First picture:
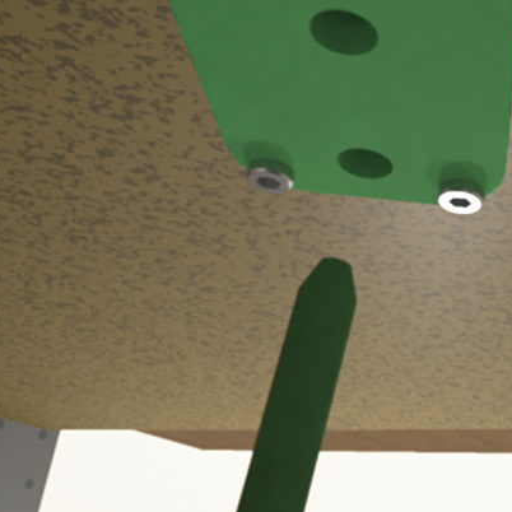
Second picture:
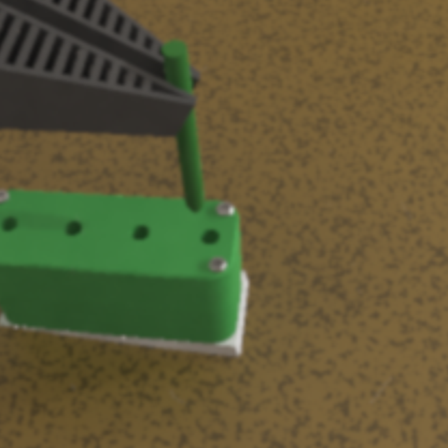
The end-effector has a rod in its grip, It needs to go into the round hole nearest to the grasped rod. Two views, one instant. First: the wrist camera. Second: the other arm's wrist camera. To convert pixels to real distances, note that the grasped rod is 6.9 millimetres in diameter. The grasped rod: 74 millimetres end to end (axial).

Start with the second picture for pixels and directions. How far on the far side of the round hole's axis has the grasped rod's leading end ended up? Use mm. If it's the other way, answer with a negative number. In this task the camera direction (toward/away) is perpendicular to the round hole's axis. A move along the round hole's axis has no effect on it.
+0.3
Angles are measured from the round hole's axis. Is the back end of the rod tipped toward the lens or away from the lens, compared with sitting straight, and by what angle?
Toward the lens, 4°
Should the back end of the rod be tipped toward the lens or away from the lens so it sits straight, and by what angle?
Away from the lens, 4°
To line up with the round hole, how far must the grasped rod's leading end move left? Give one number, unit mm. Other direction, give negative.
-3.8
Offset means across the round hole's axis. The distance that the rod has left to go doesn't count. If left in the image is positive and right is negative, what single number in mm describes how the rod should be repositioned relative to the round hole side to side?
-3.8 mm
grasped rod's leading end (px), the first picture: [336, 264]
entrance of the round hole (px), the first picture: [365, 163]
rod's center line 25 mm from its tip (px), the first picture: [279, 476]
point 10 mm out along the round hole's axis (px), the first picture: [352, 233]
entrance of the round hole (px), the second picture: [209, 236]
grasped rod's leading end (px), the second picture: [196, 208]
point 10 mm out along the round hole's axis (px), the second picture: [208, 219]
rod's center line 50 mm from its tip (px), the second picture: [182, 109]
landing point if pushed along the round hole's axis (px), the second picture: [199, 237]
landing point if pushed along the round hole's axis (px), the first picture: [358, 147]
